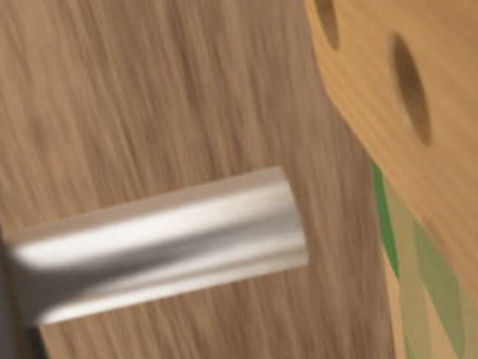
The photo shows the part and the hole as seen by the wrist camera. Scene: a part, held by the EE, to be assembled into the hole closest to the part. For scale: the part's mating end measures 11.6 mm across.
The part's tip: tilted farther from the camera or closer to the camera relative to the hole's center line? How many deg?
1° farther
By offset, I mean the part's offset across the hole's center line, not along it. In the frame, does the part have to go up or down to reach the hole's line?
It has to go up in the frame.
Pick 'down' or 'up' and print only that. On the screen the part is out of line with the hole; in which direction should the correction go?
up
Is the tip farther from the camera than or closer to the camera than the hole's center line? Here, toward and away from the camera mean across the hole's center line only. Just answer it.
Farther
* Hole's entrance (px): [408, 91]
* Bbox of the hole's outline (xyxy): [389, 34, 430, 149]
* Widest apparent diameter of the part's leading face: 102 px
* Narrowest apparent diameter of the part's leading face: 11 px
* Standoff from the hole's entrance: 14.4 mm
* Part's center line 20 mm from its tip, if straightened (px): [122, 253]
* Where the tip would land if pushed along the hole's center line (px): [422, 185]
